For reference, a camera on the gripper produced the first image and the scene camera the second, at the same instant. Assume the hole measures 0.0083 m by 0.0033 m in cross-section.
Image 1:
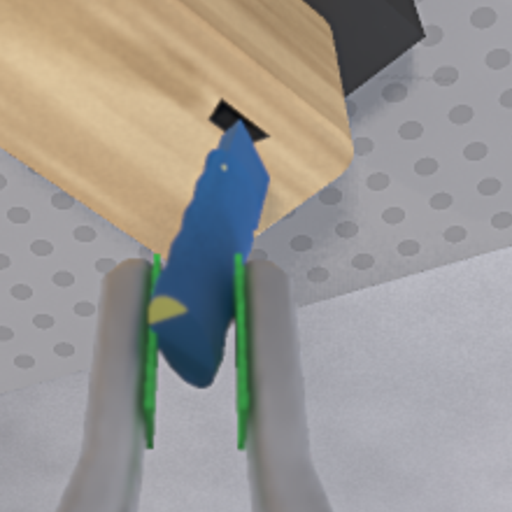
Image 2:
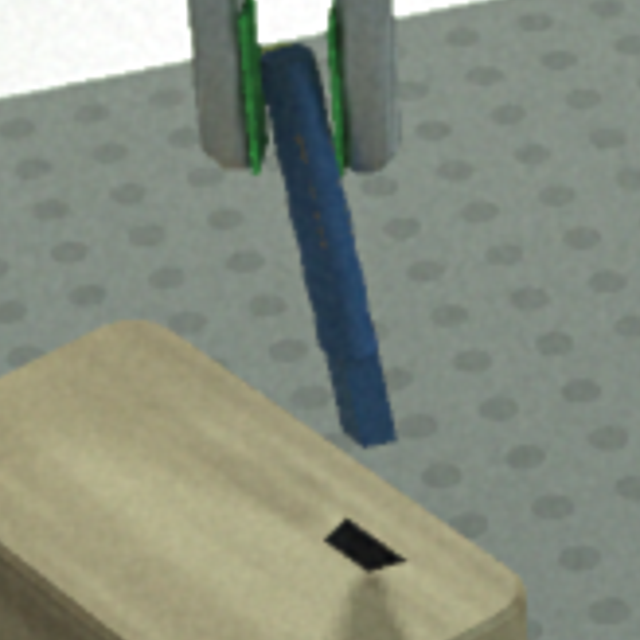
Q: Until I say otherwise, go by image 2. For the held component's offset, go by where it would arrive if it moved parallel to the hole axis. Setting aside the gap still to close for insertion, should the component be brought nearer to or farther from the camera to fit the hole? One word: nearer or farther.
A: nearer
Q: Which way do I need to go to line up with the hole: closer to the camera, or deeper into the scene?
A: Closer to the camera.
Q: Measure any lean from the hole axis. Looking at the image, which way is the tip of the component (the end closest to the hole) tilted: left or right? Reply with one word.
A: right
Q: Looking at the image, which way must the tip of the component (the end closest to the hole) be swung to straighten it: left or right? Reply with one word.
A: left
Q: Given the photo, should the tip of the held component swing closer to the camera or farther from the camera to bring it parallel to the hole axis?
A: farther
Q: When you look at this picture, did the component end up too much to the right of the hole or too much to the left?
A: right
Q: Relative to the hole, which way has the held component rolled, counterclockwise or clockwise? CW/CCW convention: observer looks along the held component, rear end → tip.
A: clockwise
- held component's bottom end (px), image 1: (244, 152)
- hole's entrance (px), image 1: (236, 125)
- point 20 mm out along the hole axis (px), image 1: (241, 251)
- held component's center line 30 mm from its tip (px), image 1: (192, 312)
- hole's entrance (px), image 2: (361, 547)
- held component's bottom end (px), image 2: (368, 435)
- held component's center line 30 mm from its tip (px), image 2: (295, 101)
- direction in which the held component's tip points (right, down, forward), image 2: [0.21, 0.88, 0.43]
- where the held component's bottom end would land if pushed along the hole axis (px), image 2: (373, 519)
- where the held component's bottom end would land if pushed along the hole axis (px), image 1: (242, 100)
